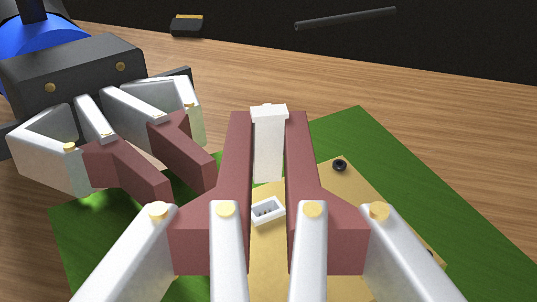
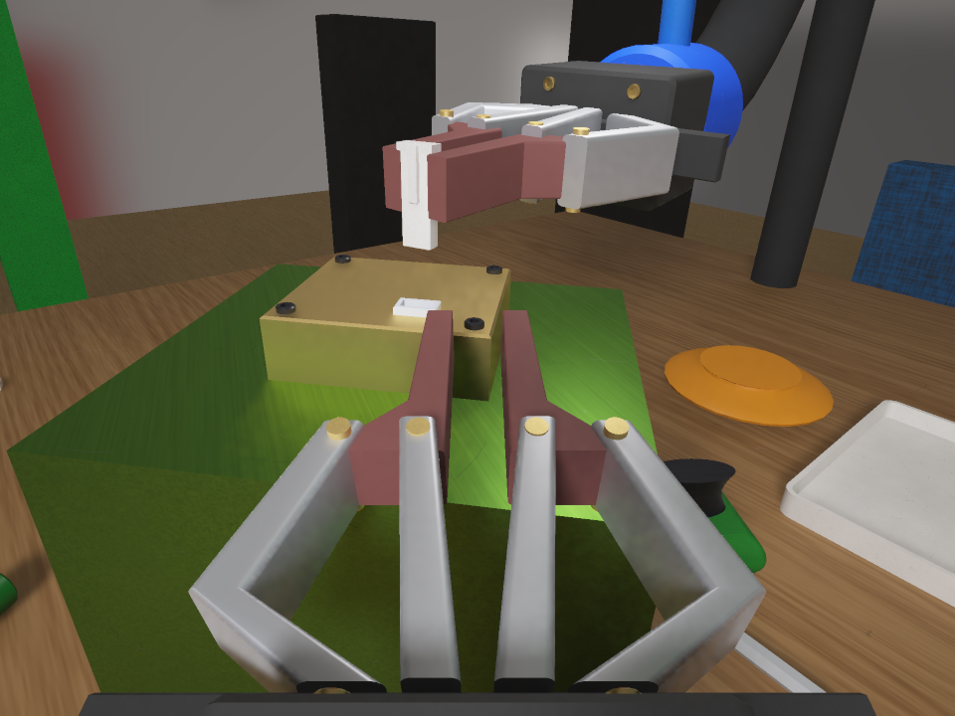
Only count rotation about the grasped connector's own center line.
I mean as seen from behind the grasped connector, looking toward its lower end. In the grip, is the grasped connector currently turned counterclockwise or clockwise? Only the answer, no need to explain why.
Counterclockwise
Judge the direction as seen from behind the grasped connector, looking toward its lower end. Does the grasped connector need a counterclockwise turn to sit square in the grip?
No
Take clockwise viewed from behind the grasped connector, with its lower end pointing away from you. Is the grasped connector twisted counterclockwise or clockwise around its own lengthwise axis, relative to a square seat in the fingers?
Counterclockwise
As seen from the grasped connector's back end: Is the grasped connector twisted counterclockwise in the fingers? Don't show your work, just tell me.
Yes
